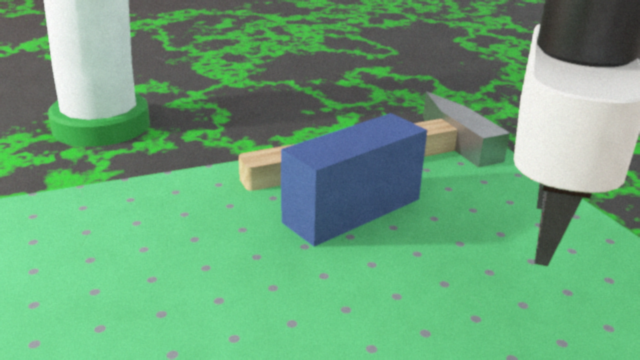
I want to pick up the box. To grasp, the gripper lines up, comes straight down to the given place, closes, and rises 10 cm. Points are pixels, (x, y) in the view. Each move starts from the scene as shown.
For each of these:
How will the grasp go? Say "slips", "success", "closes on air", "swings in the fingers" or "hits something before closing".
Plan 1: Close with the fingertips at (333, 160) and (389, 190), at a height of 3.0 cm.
success
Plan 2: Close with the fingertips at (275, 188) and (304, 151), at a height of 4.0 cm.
slips
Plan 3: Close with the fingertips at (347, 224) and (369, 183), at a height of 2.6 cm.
hits something before closing
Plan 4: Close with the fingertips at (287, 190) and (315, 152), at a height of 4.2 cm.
slips
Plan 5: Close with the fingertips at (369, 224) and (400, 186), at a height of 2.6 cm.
hits something before closing
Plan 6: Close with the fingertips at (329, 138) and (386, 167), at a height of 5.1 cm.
success
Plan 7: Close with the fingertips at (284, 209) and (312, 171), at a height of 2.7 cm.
slips
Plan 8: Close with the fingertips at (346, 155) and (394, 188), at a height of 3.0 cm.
success
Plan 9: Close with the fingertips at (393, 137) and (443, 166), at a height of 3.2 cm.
closes on air
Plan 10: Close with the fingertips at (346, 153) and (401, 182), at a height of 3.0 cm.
success
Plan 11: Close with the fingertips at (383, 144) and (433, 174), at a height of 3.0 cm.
success
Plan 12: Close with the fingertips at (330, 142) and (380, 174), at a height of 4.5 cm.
success
